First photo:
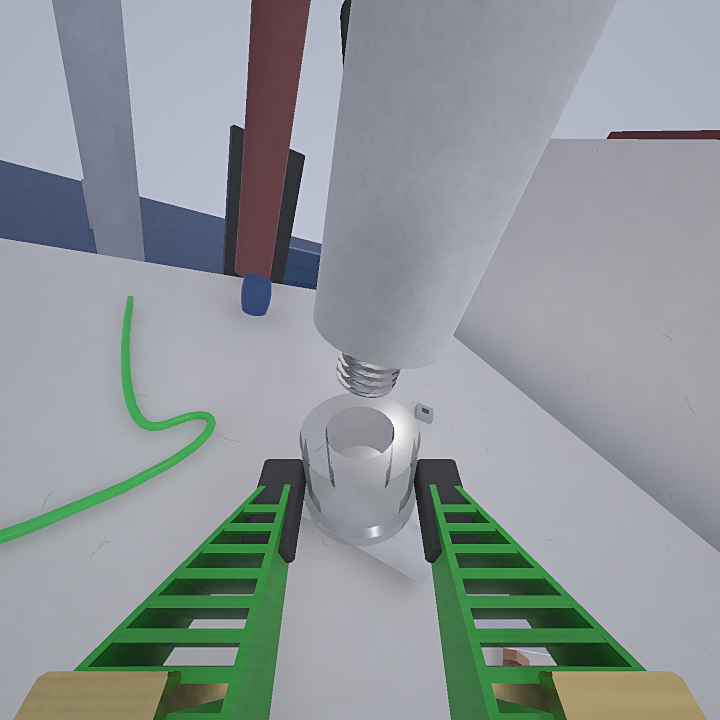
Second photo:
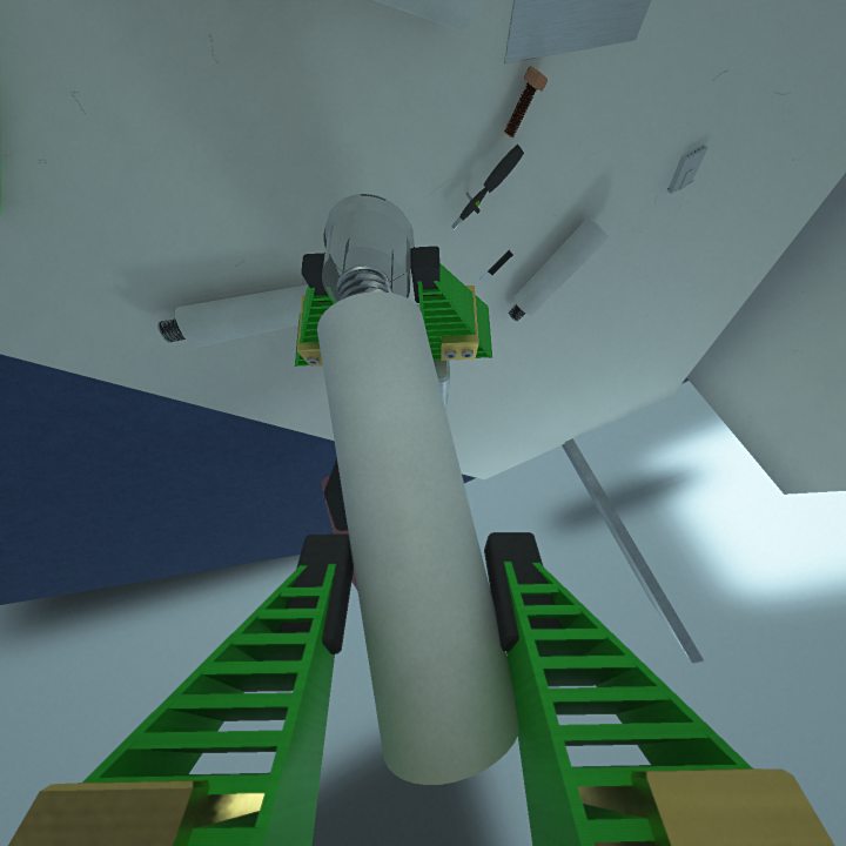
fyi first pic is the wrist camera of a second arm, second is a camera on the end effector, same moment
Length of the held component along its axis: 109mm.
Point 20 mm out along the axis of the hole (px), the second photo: x=363, y=333
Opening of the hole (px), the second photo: x=367, y=286
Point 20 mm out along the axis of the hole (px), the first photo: x=359, y=361
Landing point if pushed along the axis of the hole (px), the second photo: x=364, y=262
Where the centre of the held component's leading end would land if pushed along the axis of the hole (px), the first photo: x=365, y=404
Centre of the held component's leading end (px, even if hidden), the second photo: x=362, y=284
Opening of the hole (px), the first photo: x=359, y=429
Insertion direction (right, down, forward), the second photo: [-0.01, -0.92, 0.40]
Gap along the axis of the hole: 9.4 mm
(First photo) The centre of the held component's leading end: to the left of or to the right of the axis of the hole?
Right
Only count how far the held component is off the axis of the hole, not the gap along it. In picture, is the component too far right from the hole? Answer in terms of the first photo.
Yes
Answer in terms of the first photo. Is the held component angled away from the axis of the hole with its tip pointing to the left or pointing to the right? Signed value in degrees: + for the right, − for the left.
-11.7
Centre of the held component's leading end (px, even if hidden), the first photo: x=365, y=376
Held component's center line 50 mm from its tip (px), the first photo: x=440, y=121
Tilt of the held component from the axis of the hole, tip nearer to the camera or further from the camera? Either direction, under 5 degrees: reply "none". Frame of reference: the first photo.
Further
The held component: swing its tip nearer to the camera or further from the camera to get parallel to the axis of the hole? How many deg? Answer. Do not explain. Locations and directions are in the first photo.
Nearer, 6.2 degrees
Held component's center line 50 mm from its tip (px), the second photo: x=394, y=442
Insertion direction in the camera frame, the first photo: [0.00, 0.84, 0.54]
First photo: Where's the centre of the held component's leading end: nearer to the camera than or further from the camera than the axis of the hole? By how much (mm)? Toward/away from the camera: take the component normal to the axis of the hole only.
Further, 9.4 mm
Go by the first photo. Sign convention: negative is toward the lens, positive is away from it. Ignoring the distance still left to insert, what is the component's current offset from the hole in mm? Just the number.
9.4
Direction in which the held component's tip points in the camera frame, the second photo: [-0.22, -0.93, 0.30]
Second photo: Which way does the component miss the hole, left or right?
left
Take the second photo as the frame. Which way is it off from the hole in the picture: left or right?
Left
